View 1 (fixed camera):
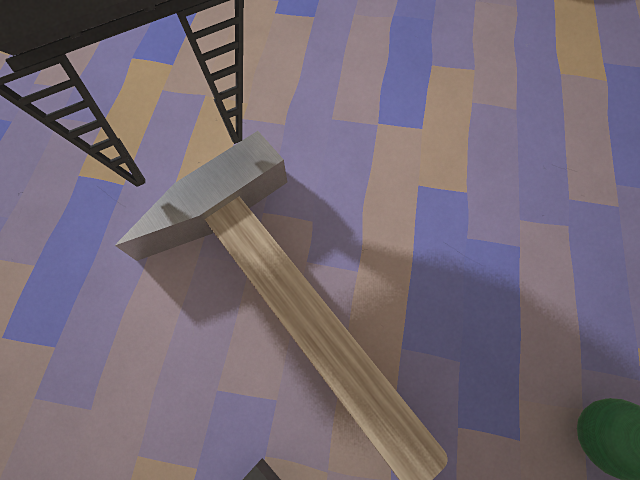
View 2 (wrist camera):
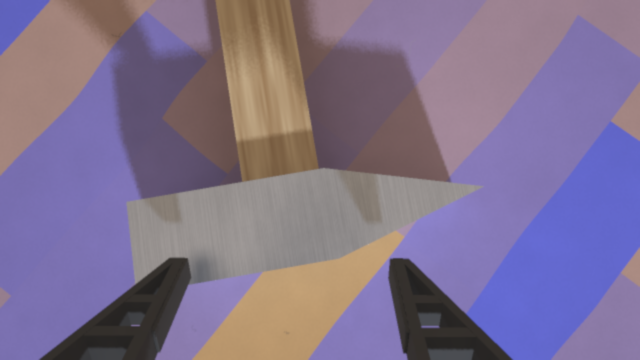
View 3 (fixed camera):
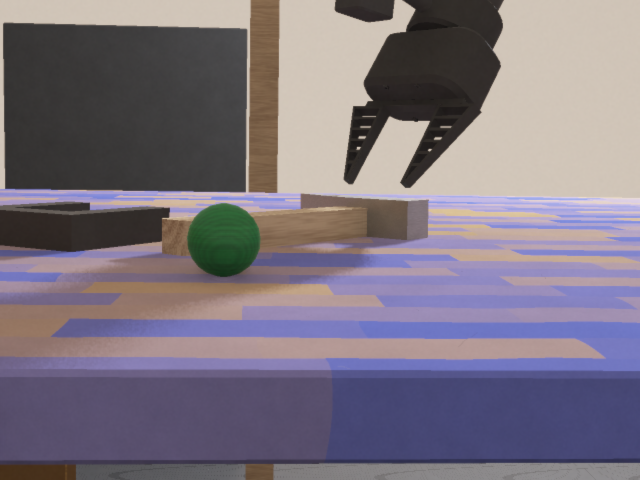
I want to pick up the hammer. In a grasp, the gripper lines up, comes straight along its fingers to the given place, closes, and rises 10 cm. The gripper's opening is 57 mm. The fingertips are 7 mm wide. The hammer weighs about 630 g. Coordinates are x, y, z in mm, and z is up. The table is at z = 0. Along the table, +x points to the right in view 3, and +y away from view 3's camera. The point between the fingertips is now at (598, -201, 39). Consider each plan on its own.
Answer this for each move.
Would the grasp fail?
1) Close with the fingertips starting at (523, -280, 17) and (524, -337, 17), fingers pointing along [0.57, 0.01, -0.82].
Yes.
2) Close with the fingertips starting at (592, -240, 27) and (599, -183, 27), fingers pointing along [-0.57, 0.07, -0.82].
Yes.
